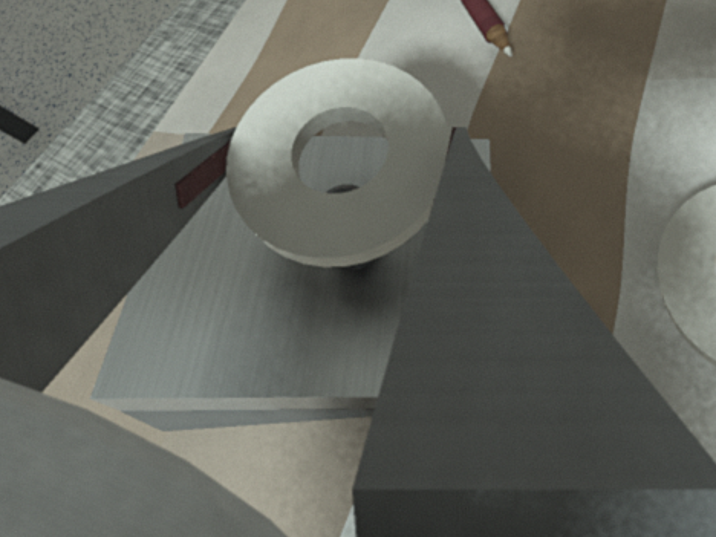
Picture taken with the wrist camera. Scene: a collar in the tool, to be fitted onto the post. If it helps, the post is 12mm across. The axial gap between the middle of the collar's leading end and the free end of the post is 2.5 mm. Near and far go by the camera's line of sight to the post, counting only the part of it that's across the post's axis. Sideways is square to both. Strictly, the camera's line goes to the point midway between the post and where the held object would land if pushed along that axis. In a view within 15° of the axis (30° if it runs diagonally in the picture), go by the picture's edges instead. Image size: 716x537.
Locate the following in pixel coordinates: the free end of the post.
(342,204)

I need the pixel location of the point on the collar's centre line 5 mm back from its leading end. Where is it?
(341,151)

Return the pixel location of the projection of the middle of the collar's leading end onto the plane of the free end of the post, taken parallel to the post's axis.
(347,166)

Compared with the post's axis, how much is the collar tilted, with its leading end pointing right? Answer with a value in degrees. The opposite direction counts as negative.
4

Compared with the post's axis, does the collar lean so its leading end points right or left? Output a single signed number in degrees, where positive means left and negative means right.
-4

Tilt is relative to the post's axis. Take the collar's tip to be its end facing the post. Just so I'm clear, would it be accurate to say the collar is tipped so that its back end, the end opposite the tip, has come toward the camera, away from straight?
Yes

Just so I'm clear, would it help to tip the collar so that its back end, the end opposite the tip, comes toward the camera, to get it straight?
No

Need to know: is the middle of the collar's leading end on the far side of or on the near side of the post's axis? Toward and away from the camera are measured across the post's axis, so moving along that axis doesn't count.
Far side
